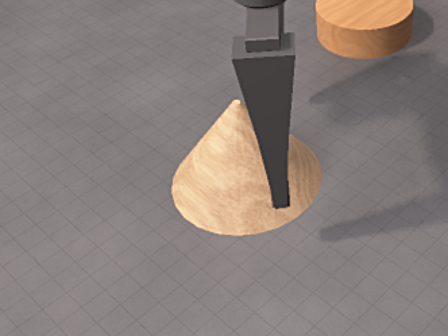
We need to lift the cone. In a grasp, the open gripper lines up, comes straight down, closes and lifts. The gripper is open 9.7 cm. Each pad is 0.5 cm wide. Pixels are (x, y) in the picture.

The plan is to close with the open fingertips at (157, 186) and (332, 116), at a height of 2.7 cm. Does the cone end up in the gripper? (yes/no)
no
